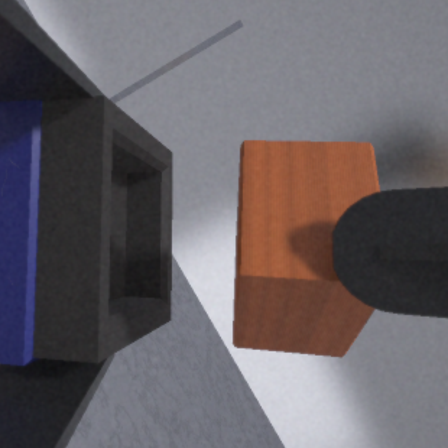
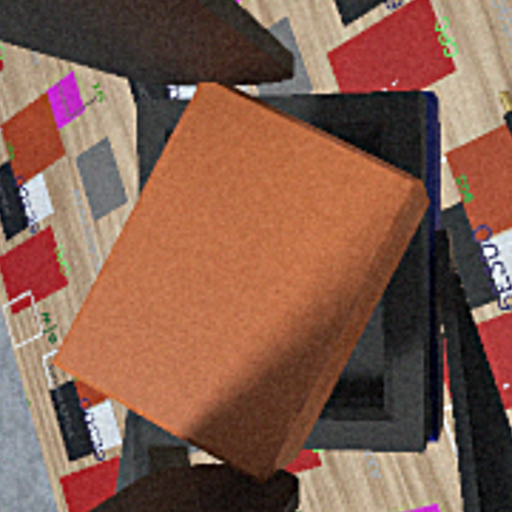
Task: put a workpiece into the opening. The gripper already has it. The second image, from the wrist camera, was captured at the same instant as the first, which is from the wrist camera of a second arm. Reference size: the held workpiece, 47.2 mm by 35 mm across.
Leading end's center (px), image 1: (236, 251)
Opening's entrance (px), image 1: (144, 231)
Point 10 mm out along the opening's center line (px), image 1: (181, 231)
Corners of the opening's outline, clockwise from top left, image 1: (115, 138), (167, 172), (166, 298), (111, 319)
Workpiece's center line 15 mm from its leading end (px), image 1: (296, 255)
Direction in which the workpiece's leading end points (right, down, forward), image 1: [-0.98, -0.04, 0.19]
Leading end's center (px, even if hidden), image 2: (272, 280)
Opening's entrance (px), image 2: (276, 272)
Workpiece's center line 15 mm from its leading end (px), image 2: (253, 277)
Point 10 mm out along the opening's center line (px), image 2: (264, 275)
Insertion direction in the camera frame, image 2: [0.19, -0.01, 0.98]
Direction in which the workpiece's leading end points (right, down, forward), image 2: [0.15, 0.10, 0.98]
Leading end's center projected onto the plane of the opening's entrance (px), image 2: (301, 271)
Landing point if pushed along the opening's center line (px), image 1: (144, 249)

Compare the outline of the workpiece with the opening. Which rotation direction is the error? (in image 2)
Clockwise

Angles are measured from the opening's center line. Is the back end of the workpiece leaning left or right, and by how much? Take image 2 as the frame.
Right, 2°

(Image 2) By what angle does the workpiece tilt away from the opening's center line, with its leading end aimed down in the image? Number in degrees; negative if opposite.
6

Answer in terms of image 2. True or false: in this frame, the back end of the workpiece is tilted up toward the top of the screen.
True

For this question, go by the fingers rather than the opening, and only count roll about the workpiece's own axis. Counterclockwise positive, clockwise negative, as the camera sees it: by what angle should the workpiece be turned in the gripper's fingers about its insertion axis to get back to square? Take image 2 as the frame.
28°

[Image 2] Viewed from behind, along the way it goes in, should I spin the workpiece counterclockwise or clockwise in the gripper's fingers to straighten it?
counterclockwise

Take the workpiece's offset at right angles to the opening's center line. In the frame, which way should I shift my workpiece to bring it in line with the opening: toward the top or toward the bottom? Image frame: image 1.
top

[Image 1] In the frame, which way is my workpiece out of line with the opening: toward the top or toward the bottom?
bottom

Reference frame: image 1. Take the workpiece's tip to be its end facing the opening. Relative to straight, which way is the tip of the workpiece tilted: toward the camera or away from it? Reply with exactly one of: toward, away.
toward
